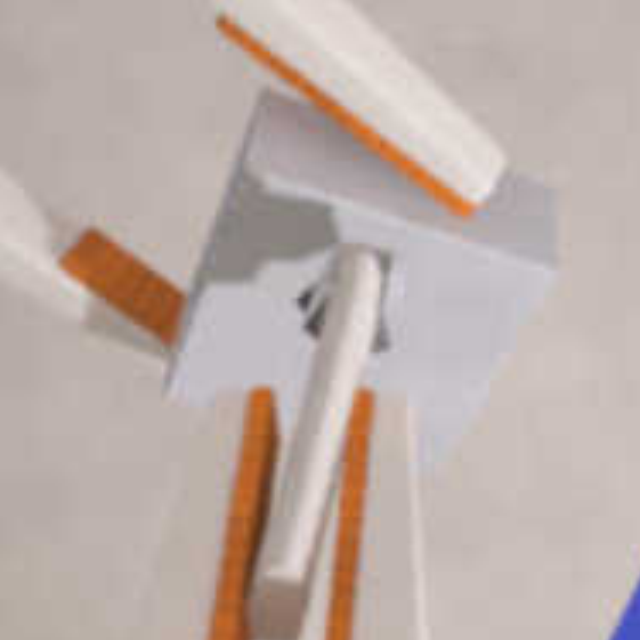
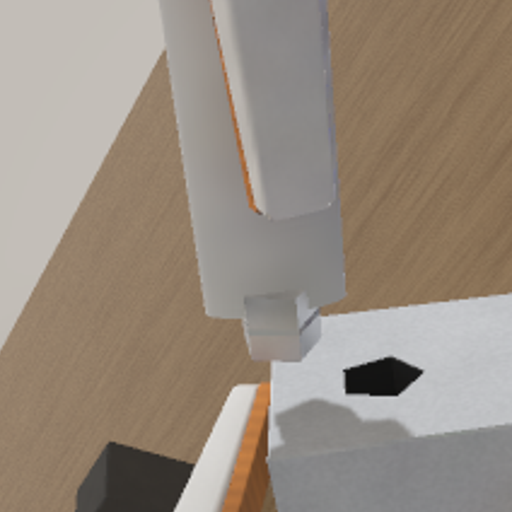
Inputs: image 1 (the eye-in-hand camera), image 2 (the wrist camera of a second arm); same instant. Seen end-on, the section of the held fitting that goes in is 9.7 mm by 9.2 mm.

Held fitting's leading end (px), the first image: (363, 271)
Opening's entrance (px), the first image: (344, 305)
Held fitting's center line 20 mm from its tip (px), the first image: (328, 405)
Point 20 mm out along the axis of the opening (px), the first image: (329, 427)
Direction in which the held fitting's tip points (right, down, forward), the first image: [0.14, -0.75, 0.65]
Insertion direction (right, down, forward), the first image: [0.04, -0.73, 0.69]
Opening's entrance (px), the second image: (380, 377)
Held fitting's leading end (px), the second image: (281, 344)
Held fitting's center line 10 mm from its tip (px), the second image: (274, 274)
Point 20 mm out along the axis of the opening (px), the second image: (361, 235)
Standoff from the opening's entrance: 7 mm
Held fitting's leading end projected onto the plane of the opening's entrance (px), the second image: (290, 393)
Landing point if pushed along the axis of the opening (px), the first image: (367, 230)

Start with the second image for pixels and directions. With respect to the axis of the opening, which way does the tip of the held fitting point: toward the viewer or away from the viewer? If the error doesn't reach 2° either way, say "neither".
Away

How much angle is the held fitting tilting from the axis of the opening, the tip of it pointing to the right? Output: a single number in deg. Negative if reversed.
-4.1

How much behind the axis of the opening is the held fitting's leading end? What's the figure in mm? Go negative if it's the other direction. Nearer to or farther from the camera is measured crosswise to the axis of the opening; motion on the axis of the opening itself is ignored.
-1

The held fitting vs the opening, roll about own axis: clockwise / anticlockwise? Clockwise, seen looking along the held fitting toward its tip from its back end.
Anticlockwise

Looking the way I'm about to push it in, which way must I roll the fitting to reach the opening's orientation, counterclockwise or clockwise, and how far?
Clockwise, 10.5°.

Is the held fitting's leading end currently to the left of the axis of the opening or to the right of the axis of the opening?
Left

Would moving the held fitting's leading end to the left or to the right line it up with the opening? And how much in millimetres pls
12 mm right

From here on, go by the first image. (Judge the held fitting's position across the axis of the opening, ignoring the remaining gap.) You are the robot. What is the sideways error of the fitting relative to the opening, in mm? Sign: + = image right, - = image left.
+2 mm
